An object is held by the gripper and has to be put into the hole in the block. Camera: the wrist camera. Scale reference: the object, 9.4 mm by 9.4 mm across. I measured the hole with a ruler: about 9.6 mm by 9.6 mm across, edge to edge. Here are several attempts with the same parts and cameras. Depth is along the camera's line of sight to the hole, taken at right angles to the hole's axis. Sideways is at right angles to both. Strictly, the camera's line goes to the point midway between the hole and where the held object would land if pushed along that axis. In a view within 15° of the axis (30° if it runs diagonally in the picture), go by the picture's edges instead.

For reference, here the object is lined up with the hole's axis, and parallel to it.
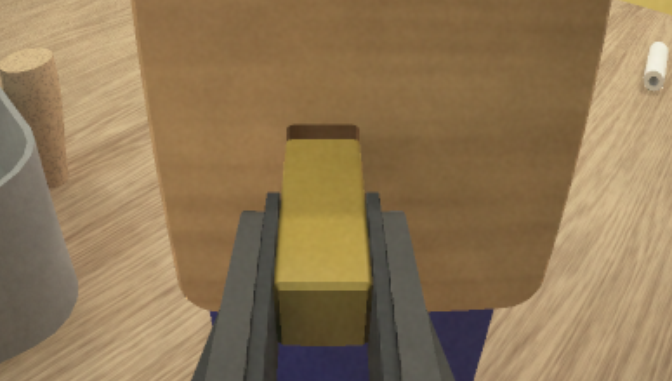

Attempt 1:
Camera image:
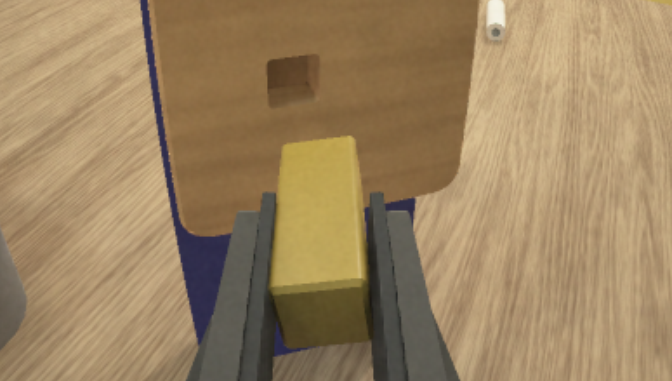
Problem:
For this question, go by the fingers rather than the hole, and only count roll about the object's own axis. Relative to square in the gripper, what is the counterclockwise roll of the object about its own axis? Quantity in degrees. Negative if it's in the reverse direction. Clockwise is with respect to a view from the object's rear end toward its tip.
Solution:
9

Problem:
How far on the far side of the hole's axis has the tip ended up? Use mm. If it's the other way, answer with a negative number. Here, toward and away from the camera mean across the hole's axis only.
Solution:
-4.6
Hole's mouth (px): (293, 81)

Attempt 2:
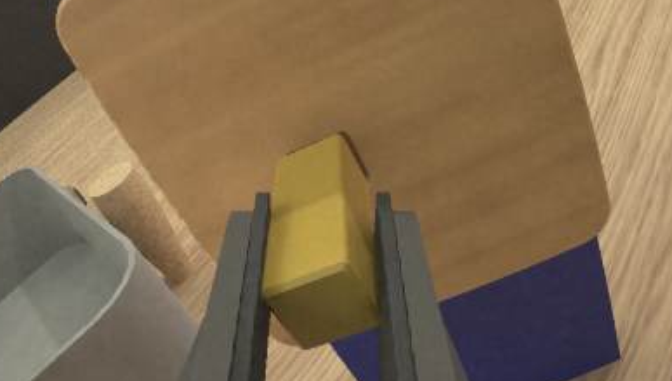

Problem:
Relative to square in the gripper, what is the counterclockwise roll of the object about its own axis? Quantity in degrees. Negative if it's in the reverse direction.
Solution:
26

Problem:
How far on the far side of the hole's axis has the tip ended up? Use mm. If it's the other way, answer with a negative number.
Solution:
-1.8
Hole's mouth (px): (328, 170)

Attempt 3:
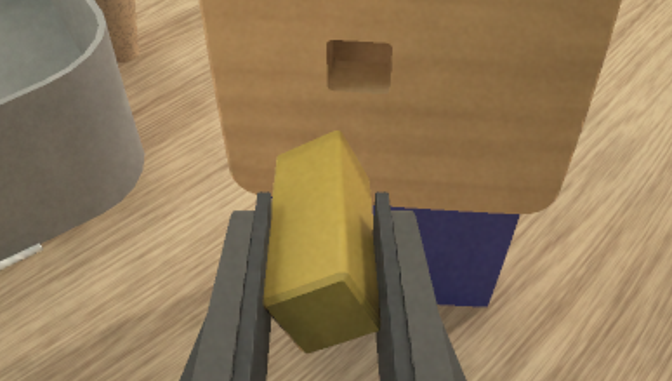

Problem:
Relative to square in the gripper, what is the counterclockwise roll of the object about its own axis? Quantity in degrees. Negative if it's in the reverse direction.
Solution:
27

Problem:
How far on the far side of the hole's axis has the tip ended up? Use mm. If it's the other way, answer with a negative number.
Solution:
2.9
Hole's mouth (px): (358, 67)

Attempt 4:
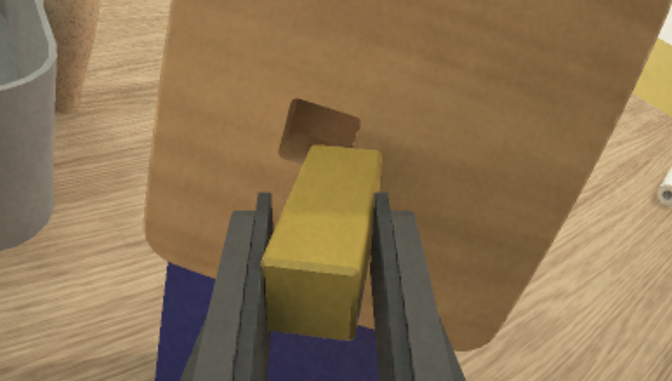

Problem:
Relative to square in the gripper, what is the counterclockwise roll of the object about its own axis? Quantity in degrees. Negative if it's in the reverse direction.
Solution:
-1

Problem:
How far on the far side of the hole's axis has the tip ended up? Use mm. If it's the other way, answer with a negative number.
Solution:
2.6
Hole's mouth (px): (318, 138)

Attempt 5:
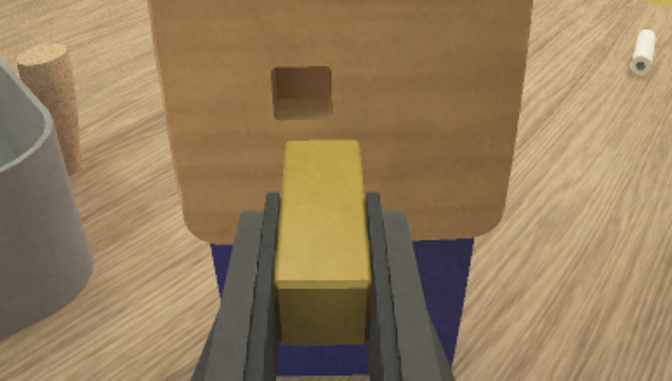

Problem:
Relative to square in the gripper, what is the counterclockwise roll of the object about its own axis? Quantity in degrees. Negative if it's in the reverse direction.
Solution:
1

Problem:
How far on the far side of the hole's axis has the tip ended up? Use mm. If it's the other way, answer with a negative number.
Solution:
-0.2
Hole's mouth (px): (302, 93)

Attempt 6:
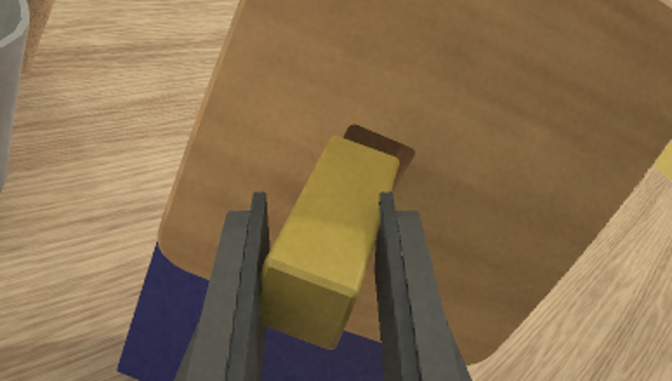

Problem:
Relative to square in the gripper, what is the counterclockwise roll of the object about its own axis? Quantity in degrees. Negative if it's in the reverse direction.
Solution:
-15

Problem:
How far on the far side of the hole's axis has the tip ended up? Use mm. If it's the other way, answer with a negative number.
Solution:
0.2
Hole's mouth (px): (368, 164)
